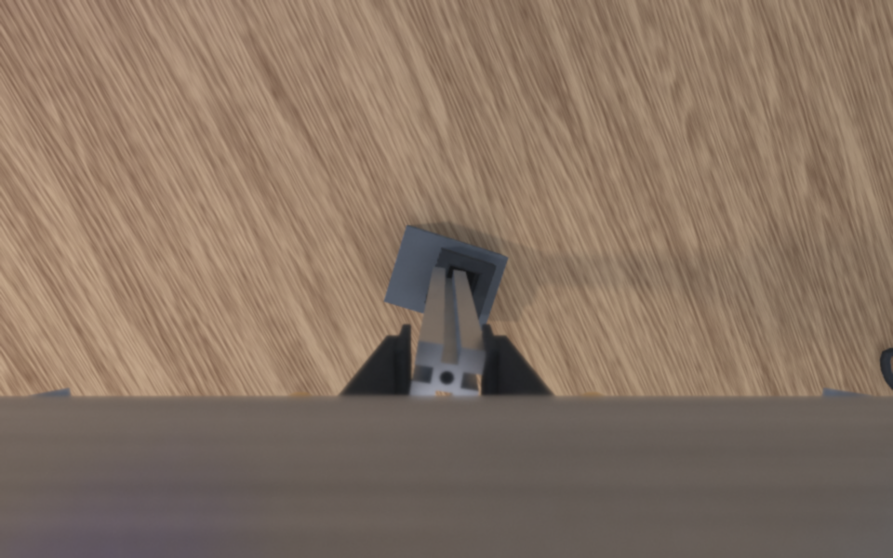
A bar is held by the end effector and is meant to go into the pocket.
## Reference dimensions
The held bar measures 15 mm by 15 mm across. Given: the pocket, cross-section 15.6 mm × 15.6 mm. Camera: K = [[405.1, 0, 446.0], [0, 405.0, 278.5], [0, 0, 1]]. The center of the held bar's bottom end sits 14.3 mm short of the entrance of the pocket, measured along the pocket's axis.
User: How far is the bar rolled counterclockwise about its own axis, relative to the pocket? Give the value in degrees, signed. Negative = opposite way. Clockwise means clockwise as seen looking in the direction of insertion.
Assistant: +8
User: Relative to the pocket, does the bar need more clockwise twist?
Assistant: Yes.
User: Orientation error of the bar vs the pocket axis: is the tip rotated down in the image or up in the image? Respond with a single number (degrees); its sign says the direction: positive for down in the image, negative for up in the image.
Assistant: -3
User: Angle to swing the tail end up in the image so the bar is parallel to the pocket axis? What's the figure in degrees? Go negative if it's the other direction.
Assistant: +3
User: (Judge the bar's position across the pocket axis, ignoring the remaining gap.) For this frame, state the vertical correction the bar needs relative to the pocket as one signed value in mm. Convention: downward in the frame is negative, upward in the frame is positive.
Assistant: -2.3 mm
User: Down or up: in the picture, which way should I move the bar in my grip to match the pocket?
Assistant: down
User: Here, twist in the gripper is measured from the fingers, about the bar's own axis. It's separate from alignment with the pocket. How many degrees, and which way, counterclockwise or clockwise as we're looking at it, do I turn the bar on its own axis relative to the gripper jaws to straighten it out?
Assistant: 9 degrees counterclockwise
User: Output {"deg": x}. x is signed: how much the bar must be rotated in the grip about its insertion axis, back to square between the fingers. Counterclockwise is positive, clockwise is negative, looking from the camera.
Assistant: {"deg": 9}
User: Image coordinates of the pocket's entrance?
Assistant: (460, 284)
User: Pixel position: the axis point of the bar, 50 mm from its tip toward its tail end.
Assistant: (446, 314)
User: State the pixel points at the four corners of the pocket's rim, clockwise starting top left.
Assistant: (450, 265), (480, 274), (470, 304), (440, 295)
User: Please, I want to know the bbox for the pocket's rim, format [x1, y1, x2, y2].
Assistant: [440, 265, 480, 304]
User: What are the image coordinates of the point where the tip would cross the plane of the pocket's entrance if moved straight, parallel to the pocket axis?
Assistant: (445, 280)
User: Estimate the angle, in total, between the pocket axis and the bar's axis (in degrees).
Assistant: 3 degrees
